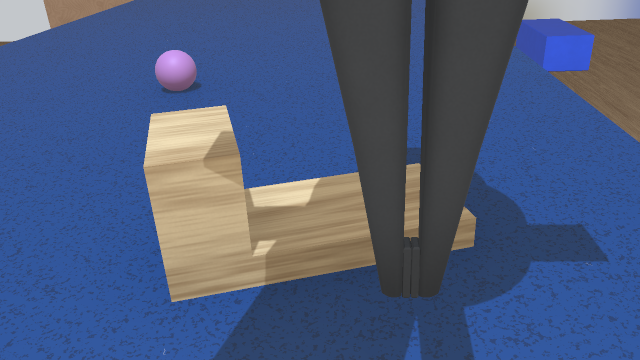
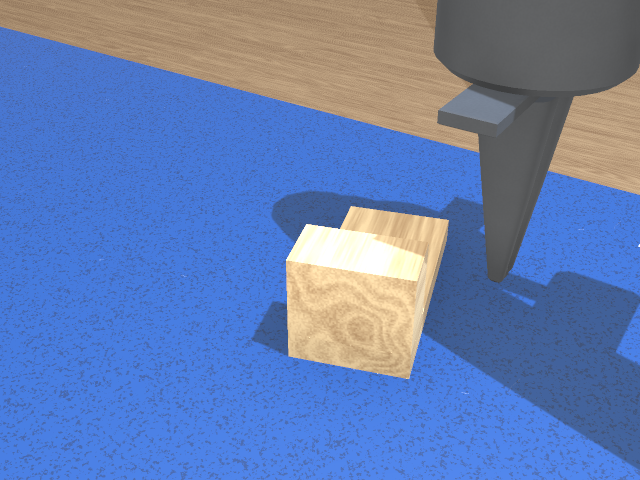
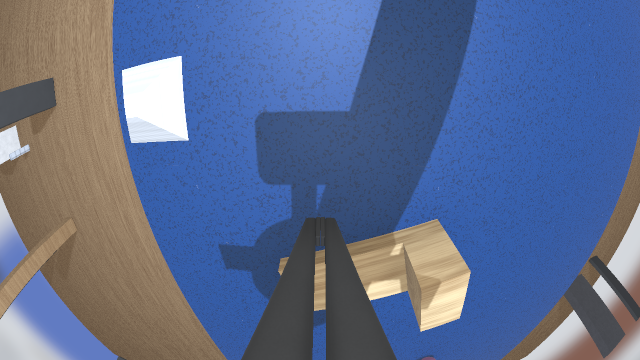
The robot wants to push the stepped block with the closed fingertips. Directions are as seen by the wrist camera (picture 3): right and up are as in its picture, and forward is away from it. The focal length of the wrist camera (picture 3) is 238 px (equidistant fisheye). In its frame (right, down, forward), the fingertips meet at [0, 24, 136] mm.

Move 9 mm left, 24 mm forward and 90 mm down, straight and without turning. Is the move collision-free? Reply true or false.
true
